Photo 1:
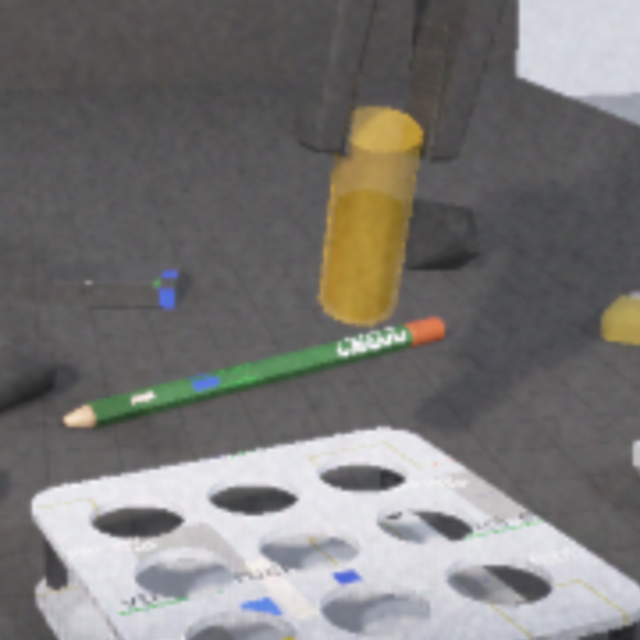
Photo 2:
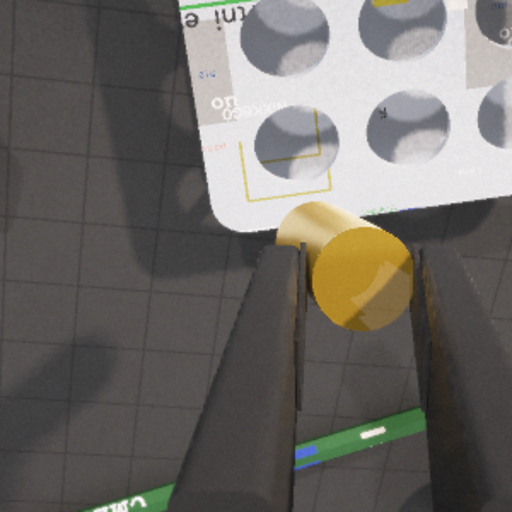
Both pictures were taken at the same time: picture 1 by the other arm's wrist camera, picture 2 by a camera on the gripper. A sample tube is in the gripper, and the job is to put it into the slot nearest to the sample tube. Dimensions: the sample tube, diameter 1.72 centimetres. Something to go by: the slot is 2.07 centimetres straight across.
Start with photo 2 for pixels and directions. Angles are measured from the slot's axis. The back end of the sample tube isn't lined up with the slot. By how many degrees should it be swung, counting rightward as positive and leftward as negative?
-8°

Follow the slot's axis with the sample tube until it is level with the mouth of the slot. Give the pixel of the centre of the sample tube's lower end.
(296, 162)

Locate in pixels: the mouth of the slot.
(297, 145)

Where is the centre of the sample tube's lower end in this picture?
(316, 241)

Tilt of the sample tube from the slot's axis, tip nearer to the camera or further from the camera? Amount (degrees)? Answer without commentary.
21 deg further

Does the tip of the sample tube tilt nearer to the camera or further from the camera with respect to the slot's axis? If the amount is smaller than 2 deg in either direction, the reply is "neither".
further

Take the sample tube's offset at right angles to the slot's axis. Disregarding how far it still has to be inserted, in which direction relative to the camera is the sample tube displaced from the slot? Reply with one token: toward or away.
away

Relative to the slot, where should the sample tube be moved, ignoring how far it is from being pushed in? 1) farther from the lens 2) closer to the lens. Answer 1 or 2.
2

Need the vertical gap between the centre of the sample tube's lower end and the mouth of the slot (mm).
39.0

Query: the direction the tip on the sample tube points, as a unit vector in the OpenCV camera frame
[-0.14, -0.09, 0.99]

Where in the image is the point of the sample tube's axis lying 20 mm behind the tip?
(334, 255)

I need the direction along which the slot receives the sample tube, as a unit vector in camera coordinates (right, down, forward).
[-0.10, -0.45, 0.88]

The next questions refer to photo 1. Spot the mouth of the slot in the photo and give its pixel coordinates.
(362, 473)

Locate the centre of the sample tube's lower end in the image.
(356, 303)

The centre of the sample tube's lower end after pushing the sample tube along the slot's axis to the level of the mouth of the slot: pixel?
(355, 465)

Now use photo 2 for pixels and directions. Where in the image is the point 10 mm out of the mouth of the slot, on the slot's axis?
(301, 162)

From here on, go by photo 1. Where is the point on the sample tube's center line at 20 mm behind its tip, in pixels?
(366, 232)
